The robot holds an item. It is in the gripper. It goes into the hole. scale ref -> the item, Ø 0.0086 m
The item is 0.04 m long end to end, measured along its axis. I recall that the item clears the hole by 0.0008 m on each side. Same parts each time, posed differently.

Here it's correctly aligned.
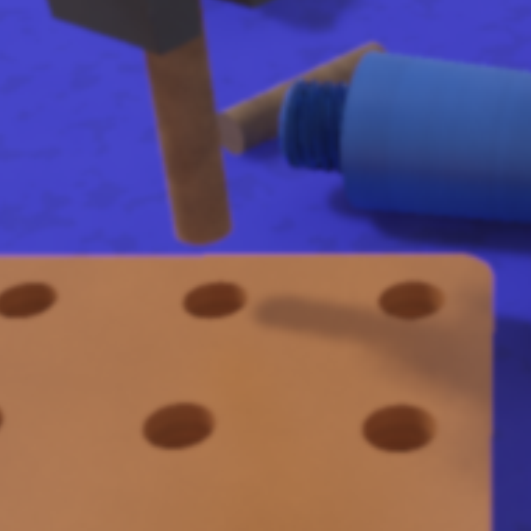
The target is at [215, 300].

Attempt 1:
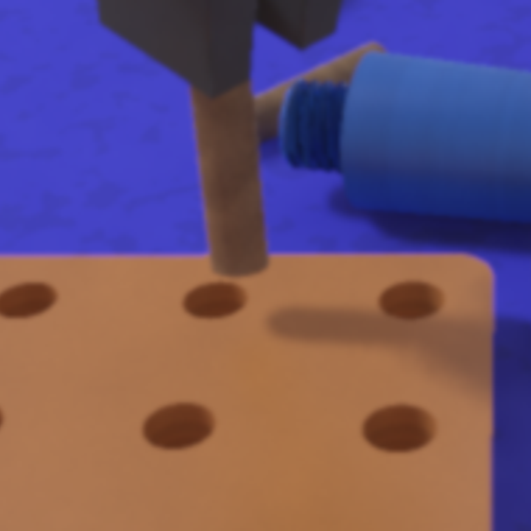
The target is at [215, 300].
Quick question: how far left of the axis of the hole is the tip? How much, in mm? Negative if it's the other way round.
-4.4
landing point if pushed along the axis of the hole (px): [247, 314]

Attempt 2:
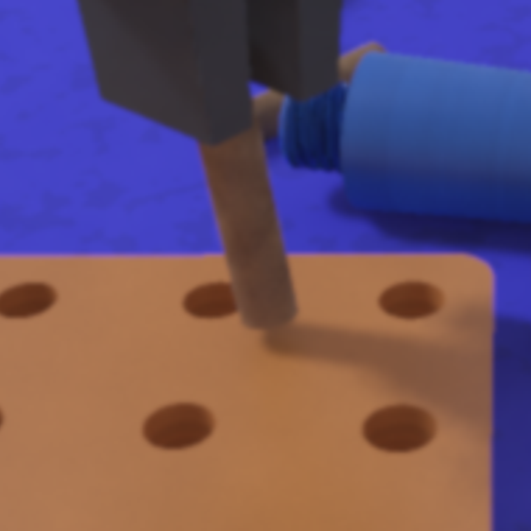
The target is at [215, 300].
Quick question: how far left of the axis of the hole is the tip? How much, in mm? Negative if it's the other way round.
-7.7
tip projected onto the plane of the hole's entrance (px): [272, 335]

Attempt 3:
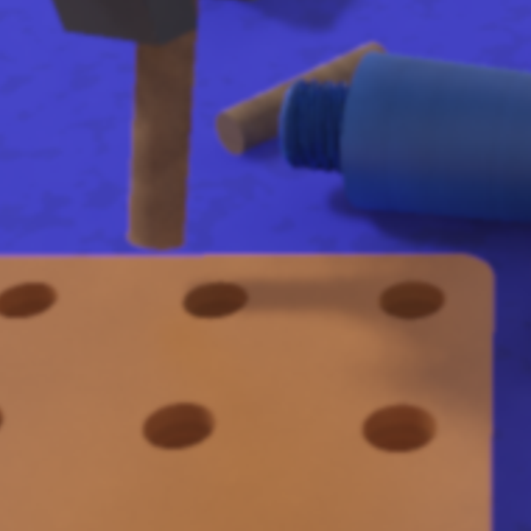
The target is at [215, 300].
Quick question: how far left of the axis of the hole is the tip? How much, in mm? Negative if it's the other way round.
+7.2
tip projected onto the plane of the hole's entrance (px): [165, 288]
